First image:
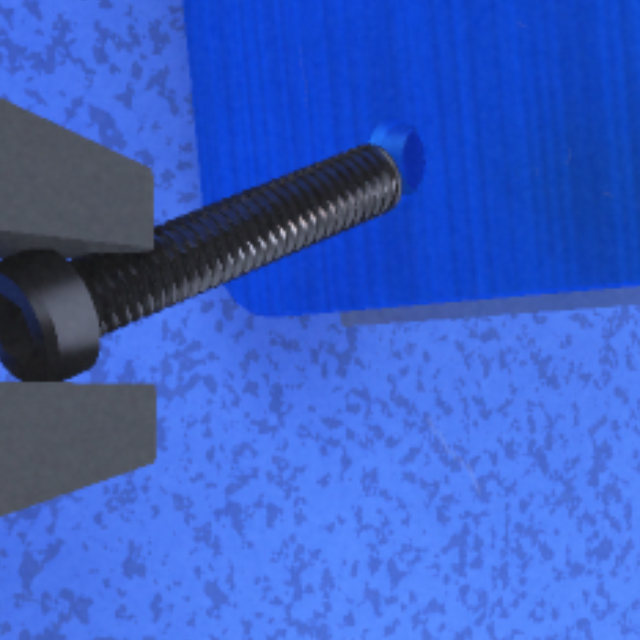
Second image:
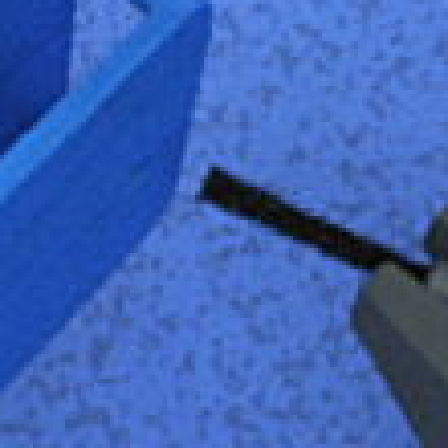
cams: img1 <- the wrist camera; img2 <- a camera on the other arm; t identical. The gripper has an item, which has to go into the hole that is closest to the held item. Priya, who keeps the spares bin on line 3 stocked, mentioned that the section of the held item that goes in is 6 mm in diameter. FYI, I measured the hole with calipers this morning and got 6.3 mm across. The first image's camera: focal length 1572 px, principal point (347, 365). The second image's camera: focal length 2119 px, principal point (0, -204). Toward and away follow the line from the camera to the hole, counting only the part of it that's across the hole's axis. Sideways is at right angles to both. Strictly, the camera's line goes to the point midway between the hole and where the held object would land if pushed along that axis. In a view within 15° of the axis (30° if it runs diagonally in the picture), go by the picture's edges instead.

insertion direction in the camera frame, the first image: [0.77, -0.10, 0.64]
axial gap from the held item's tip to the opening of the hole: 0.9 cm
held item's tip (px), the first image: (378, 177)
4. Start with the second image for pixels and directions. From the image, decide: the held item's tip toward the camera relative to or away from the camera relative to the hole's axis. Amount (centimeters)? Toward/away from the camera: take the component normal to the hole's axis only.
toward, 0.6 cm
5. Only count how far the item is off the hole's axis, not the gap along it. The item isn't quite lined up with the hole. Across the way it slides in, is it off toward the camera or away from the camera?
toward
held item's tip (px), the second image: (203, 181)
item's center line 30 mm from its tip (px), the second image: (418, 278)
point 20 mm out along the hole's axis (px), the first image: (209, 164)
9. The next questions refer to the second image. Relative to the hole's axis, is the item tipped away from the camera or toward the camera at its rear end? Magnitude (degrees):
away, 6°
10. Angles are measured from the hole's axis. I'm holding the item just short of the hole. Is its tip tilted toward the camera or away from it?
Toward the camera.
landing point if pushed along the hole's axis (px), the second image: (150, 139)
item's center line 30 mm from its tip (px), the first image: (76, 302)
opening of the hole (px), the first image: (395, 160)
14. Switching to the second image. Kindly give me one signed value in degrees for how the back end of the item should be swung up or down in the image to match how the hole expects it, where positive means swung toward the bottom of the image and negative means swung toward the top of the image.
+14°
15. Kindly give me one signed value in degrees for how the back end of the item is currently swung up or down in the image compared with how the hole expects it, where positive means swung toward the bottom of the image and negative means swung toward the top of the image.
-14°
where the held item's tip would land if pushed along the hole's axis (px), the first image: (459, 175)
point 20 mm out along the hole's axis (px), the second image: (251, 270)
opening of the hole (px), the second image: (135, 176)
